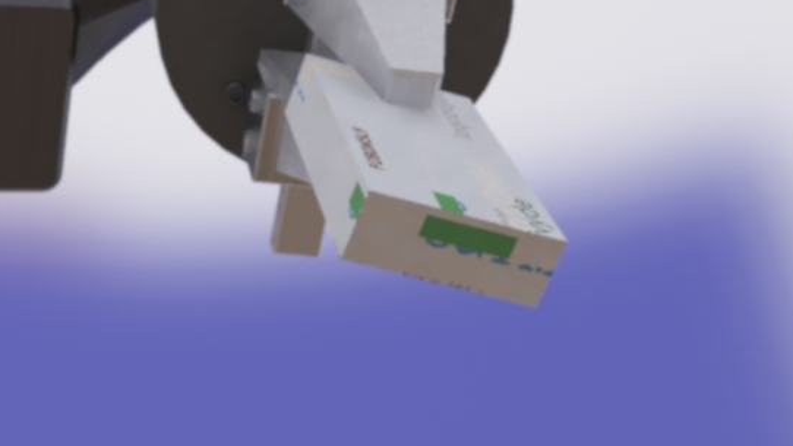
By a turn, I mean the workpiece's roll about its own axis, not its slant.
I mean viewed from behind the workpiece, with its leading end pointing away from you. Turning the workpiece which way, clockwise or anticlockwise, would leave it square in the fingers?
clockwise
